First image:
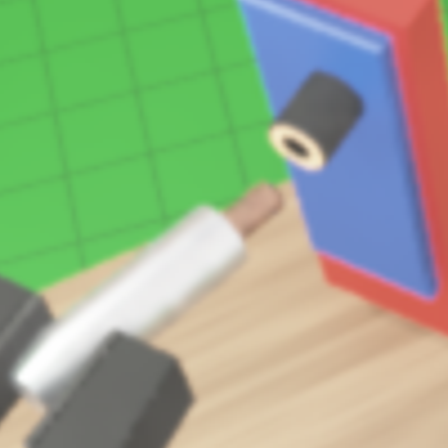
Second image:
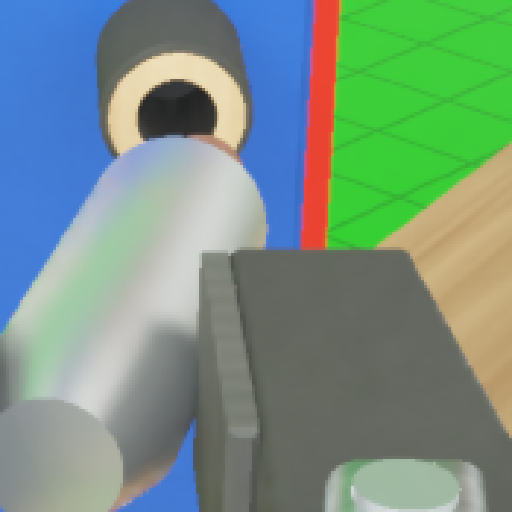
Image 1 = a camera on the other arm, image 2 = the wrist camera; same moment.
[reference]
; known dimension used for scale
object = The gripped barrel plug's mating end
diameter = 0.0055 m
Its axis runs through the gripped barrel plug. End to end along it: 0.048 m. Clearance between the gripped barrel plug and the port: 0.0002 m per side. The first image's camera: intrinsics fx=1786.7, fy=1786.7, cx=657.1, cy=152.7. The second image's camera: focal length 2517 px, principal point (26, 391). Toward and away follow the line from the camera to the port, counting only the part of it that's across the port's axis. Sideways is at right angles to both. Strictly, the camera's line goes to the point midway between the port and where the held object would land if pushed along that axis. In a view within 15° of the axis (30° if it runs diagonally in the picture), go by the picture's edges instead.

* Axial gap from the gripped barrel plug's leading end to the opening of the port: 8.8 mm
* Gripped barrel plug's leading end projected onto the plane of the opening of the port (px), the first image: (305, 151)
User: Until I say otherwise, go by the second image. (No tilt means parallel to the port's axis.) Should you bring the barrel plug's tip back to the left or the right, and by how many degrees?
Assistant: The left, 12.2°
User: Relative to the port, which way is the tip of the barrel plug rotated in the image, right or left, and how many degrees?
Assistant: Right, 12.2 degrees
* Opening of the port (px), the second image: (176, 117)
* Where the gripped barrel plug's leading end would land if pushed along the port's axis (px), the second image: (198, 121)
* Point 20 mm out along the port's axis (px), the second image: (193, 236)
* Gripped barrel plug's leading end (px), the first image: (275, 192)
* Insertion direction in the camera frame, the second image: [0.00, -0.47, 0.88]
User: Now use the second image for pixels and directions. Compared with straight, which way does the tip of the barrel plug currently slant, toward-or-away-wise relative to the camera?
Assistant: Away from the camera
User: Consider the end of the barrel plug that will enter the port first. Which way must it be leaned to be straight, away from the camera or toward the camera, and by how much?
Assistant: Toward the camera, 6.7°
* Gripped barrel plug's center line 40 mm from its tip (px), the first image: (72, 356)
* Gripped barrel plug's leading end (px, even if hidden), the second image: (206, 170)
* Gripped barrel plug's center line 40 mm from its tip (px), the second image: (84, 402)
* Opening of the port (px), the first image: (296, 147)
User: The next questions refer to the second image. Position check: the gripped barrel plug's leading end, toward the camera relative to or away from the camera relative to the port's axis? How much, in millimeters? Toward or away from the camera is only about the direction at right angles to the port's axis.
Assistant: Away, 0.5 mm
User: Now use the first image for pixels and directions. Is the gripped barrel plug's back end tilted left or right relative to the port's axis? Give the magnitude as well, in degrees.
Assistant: Left, 13.7°
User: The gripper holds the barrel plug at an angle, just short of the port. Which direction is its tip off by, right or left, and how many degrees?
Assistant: Right, 13.7 degrees
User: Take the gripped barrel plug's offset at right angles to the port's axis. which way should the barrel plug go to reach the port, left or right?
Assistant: left
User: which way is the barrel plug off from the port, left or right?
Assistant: right
